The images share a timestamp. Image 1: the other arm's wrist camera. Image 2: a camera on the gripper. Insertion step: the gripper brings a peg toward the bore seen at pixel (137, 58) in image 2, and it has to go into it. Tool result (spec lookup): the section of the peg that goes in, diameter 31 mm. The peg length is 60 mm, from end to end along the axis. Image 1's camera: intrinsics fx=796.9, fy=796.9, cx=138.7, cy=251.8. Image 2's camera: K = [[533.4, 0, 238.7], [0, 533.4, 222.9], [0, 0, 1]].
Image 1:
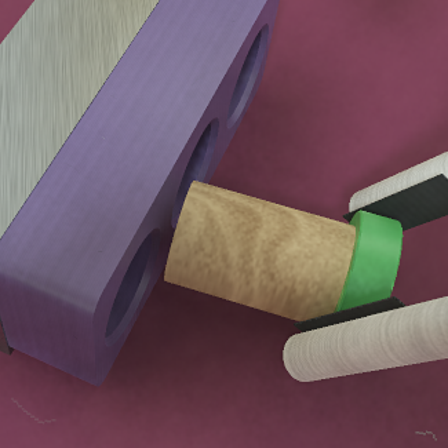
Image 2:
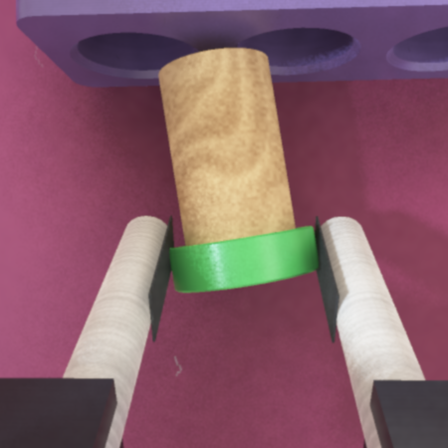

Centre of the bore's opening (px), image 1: (133, 287)
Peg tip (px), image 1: (179, 230)
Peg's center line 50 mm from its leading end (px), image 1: (345, 279)
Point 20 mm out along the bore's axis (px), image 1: (197, 314)
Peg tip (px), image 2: (213, 68)
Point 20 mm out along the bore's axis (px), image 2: (138, 127)
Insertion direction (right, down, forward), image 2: [-0.02, -1.00, 0.04]
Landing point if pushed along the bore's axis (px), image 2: (213, 53)
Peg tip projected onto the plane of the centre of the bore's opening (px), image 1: (165, 225)
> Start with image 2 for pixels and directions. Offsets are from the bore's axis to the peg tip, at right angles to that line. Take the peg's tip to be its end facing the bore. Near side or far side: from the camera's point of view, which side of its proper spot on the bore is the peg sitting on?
Near side
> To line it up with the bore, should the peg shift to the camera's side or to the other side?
the other side
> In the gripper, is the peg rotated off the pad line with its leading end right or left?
Left
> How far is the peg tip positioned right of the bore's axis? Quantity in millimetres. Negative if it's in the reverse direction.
21
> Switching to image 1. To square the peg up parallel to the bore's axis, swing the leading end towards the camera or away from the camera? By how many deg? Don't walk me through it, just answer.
Away, 5.2°
